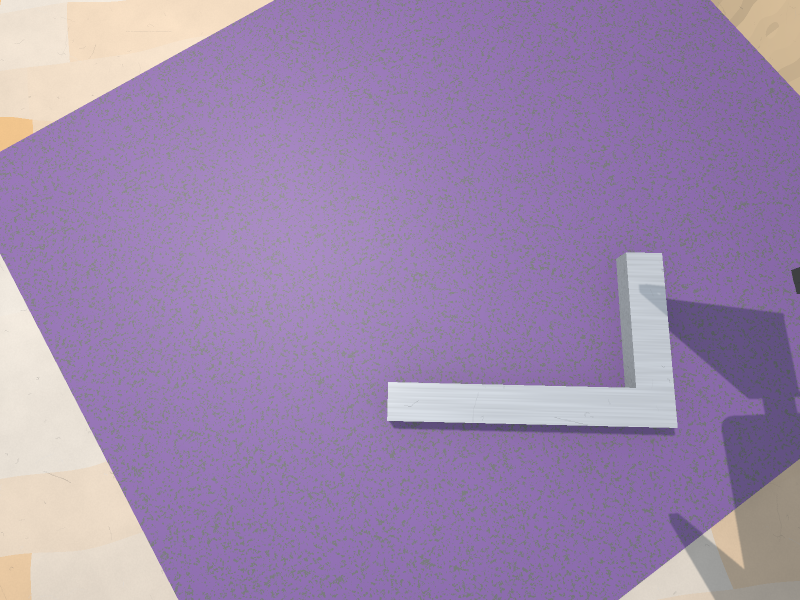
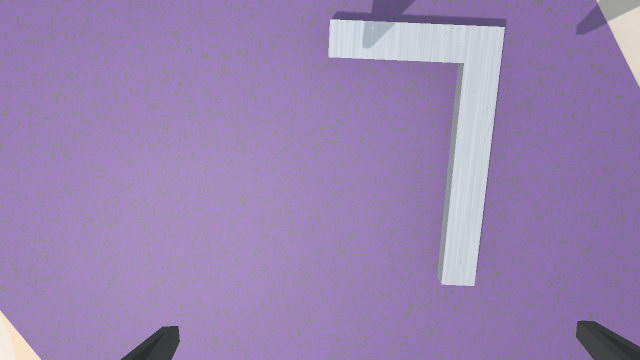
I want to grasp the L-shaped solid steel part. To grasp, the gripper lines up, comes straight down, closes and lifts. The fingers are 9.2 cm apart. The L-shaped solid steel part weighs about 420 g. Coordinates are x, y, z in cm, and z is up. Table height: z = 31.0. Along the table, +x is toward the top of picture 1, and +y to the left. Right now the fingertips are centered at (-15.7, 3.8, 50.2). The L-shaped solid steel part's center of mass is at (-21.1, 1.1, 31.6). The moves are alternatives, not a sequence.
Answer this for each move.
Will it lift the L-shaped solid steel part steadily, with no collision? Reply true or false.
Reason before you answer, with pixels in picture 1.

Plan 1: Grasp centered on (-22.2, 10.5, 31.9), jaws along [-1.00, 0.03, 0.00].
Open fingertips: (388, 491) and (393, 311)
Their height above the table: 0.9 cm
Way in: clear.
The fingers overlap it by 0.3 cm from their tips.
Width at the pads: 1.8 cm
Once gripped, the pads press on it head-on.
Weight: about 420 g
Center of mass: (567, 376), 9.5 cm horizontally from the middle of where it's gripped
That's more twist than the pads can resist.
Answer: false

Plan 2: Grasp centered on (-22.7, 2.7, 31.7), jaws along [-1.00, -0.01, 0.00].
Open fingertips: (534, 319) and (545, 500)
Their height above the table: 0.7 cm
Way in: clear.
The fingers overlap it by 0.5 cm from their tips.
Width at the pads: 1.8 cm
Once gripped, the pads press on it head-on.
Weight: about 420 g
Center of mass: (567, 376), 2.1 cm horizontally from the middle of where it's gripped
The pads can hold that.
Answer: true
